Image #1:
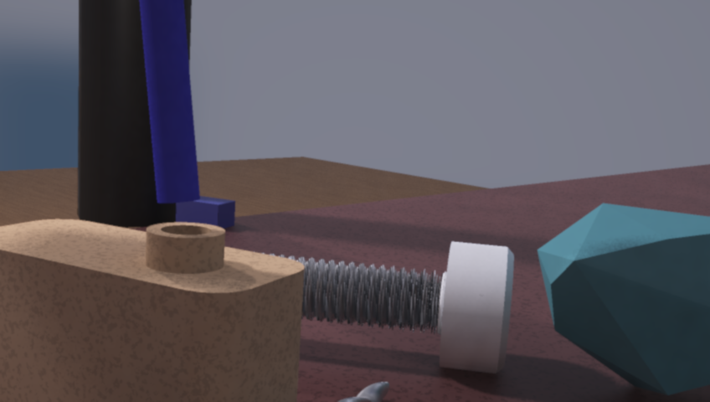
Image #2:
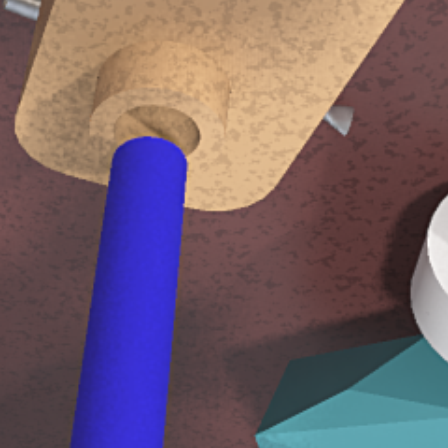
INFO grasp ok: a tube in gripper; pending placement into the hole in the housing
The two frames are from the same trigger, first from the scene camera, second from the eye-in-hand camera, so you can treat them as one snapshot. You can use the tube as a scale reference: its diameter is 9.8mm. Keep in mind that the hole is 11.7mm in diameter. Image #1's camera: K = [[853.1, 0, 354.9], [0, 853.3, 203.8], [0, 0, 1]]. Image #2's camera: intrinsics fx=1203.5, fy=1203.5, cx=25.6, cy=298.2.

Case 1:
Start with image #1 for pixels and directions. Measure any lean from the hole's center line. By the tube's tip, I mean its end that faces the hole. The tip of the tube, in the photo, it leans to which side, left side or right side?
right
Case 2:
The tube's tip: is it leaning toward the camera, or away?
toward
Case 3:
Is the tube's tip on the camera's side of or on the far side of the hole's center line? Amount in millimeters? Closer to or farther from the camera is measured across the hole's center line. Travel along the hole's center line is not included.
0 mm
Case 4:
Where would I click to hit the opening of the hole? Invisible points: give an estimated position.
[186, 229]
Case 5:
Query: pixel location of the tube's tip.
[178, 200]
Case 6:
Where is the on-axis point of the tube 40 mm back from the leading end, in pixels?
[163, 26]
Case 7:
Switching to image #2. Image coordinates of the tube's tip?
[149, 164]
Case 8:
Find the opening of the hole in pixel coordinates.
[156, 134]
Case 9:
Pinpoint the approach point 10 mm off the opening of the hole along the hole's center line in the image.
[148, 193]
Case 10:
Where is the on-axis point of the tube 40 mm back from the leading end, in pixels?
[119, 419]
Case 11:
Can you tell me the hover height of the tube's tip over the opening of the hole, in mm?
7 mm
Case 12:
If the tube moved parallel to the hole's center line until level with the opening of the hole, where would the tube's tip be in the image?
[155, 124]
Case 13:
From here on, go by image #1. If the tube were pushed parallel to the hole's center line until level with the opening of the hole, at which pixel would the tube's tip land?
[177, 229]
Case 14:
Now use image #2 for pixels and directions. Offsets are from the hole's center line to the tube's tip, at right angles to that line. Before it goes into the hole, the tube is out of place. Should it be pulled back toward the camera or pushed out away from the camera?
Pushed out
